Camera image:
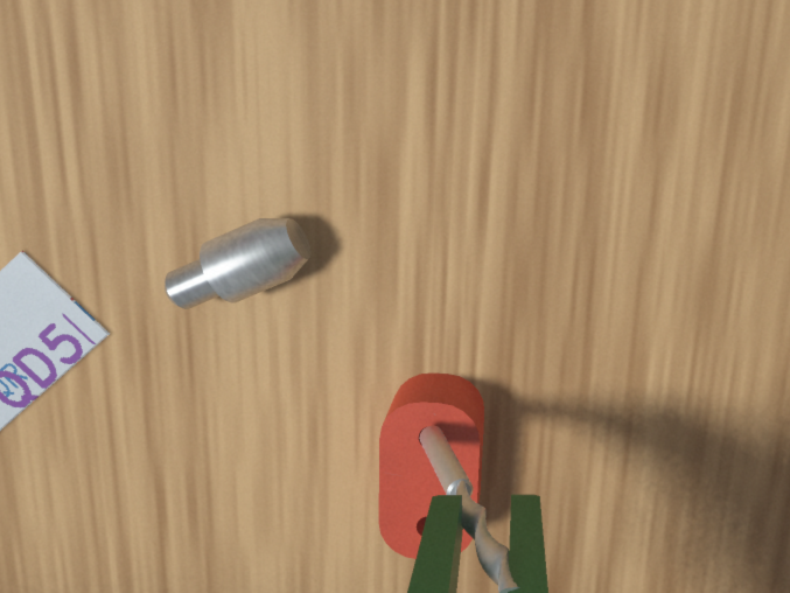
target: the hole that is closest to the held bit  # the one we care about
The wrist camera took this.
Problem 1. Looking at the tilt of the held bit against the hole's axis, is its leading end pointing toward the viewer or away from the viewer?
Away

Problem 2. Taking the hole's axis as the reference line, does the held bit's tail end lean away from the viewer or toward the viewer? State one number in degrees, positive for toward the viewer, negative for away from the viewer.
7
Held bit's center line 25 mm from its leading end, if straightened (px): (415, 488)
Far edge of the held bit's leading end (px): (428, 444)
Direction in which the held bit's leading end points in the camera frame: [-0.37, -0.23, 0.90]
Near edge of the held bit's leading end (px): (432, 426)
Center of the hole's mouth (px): (431, 438)
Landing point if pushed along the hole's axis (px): (431, 431)

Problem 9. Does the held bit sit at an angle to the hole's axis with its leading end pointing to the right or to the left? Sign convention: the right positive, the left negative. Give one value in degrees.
-19

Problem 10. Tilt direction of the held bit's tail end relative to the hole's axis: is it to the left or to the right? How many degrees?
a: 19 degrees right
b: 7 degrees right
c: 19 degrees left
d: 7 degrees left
a
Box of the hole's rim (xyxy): [418, 426, 445, 450]
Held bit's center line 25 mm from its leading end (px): (455, 482)
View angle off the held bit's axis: 29 degrees
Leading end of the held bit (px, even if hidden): (430, 435)

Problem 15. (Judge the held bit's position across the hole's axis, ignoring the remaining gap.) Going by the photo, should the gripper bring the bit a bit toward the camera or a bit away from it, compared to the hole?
A bit away from the camera, 2.0 mm.

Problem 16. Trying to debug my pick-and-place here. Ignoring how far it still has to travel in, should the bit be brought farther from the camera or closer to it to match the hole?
Farther
